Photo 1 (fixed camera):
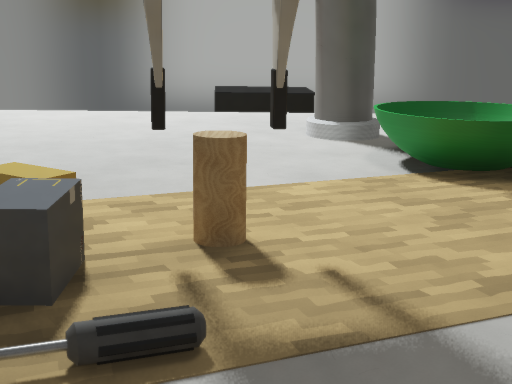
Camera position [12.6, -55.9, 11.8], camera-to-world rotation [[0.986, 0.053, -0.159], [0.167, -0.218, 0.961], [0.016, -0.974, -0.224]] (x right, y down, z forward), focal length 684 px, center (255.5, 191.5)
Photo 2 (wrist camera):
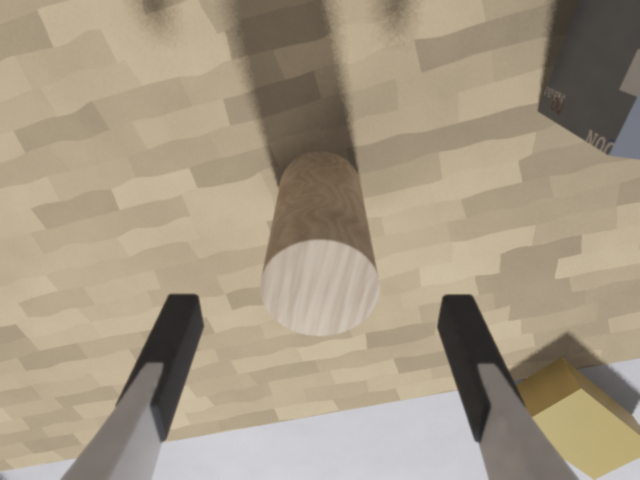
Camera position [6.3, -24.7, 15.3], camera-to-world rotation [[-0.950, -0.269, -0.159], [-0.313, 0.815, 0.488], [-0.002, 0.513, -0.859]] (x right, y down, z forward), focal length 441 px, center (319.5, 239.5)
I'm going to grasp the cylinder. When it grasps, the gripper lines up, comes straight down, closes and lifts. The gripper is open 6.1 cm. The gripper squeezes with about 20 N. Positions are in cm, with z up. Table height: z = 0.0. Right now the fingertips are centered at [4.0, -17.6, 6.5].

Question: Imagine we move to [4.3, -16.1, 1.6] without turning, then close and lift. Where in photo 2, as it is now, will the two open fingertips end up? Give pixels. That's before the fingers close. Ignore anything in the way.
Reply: [216, 254] and [381, 254]

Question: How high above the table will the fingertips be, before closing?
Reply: 1.6 cm

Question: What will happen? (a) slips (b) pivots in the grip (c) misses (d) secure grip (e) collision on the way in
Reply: a
